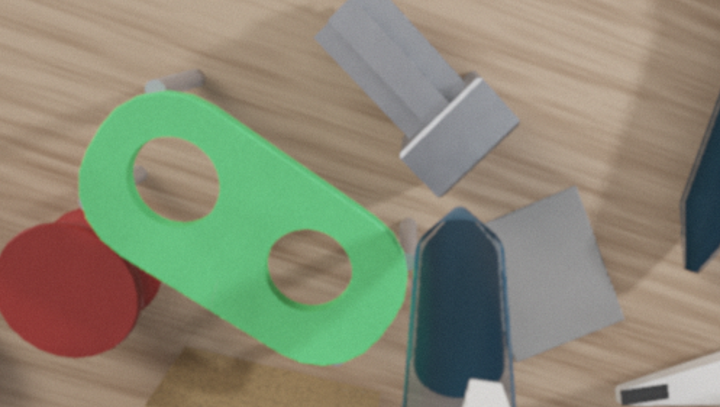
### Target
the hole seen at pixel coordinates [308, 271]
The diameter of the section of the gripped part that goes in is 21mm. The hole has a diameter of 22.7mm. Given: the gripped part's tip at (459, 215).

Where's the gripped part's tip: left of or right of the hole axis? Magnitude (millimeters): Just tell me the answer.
right, 35.9 mm
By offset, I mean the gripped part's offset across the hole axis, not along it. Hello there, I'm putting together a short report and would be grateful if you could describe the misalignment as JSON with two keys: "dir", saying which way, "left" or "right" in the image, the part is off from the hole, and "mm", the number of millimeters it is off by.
{"dir": "right", "mm": 35.9}
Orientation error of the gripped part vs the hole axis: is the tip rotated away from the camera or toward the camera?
toward
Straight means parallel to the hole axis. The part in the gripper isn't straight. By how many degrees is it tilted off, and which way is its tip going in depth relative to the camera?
18°, tip toward the camera
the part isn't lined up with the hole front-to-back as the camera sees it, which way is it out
forward, toward the camera
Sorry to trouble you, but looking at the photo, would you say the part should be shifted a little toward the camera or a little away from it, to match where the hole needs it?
away
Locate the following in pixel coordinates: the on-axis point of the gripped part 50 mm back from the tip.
(459, 345)
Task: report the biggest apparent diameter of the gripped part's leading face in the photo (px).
21 px
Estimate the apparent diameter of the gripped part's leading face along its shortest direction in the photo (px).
18 px
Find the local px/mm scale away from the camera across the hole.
3.6
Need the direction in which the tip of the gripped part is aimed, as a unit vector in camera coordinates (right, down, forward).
[0.00, -0.63, 0.78]
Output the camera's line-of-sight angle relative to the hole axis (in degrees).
19°
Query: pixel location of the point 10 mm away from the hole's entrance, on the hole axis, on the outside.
(303, 283)
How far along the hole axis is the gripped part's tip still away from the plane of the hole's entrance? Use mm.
5.6 mm
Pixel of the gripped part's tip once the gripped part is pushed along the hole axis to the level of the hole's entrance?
(458, 210)
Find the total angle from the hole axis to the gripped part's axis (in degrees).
18°
